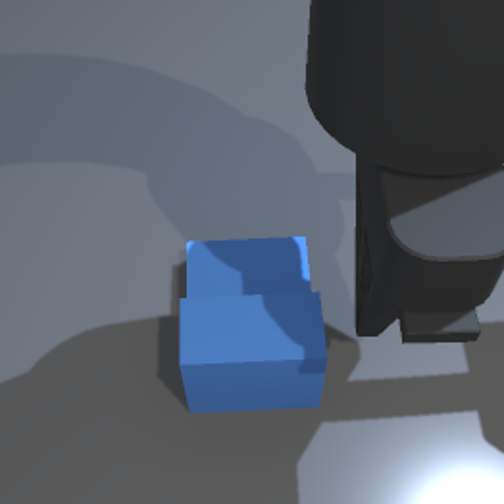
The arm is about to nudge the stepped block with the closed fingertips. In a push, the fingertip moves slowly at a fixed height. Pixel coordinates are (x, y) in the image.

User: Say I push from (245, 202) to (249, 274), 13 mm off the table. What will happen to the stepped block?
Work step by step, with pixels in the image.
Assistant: In the image, it goes mostly down.
The center of mass is at (250, 329).
The push's line passes through the center of mass.
Pushing down, through the center of mass, slides it with almost no turn.
Answer: It slides along with almost no turn.
